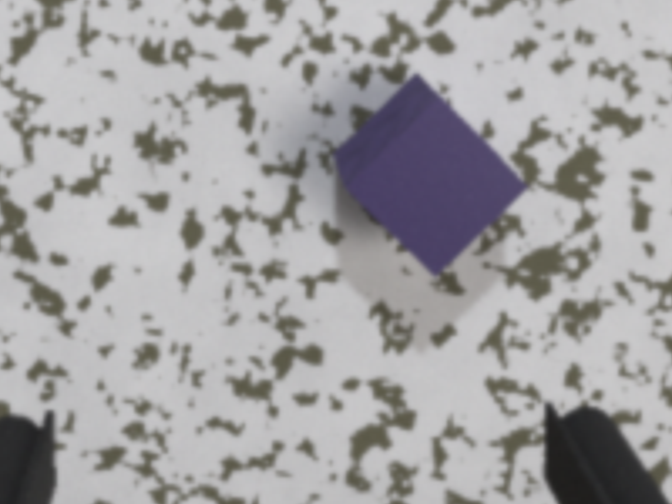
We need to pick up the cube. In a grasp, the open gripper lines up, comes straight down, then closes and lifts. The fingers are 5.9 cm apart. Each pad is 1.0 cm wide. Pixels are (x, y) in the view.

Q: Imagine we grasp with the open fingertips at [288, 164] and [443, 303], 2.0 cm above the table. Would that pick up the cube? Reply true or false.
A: false
